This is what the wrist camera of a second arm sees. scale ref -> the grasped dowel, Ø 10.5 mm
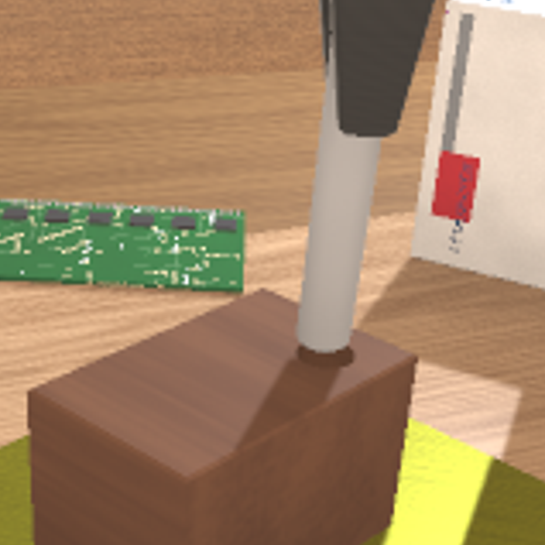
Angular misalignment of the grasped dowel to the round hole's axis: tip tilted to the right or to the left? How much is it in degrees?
1° left
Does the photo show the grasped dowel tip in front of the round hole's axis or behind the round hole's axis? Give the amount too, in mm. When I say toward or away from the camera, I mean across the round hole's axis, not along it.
0.1 mm in front
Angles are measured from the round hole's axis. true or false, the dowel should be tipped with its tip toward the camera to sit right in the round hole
true
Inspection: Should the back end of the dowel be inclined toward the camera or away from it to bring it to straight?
The back end should be inclined 11° away from the camera.
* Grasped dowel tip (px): (322, 337)
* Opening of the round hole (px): (325, 354)
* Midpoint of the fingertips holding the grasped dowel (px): (359, 121)
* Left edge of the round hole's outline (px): (295, 351)
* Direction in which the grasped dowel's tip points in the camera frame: [-0.04, 0.67, 0.74]
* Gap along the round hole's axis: 3.6 mm
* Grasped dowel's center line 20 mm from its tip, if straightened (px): (333, 240)
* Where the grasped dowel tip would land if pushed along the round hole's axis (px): (321, 354)
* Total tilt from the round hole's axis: 11°
